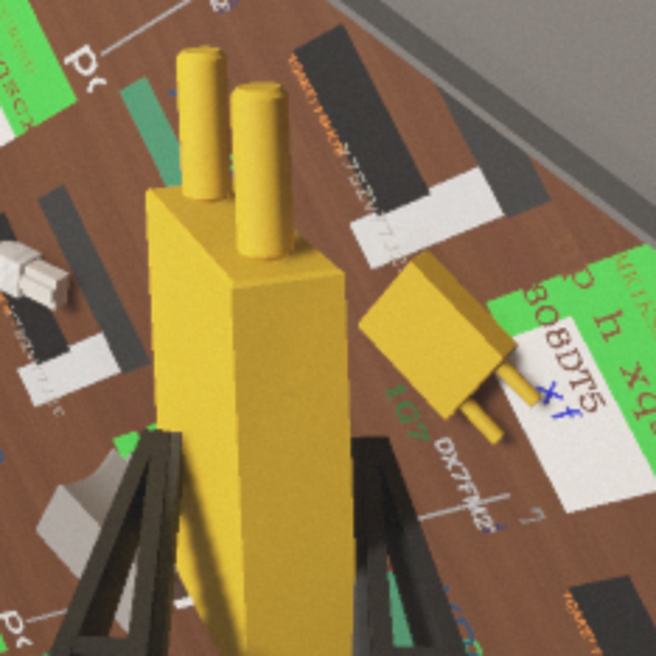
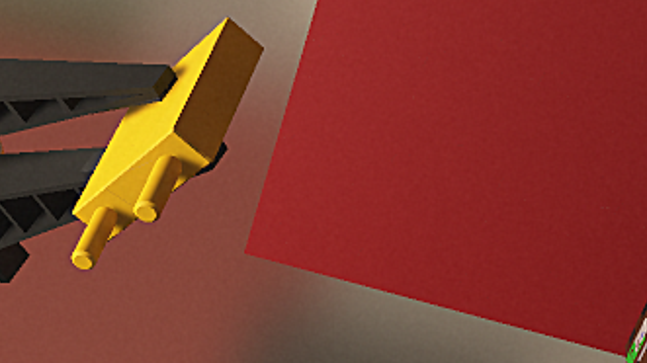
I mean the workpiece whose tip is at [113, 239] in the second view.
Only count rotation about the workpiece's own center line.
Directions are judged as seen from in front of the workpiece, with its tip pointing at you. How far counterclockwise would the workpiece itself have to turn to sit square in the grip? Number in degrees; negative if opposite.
-18
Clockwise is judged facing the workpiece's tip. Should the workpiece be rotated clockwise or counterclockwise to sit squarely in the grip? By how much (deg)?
Clockwise, 18°
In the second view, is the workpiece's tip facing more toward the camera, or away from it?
Toward
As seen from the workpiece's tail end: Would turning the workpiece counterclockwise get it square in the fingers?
Yes
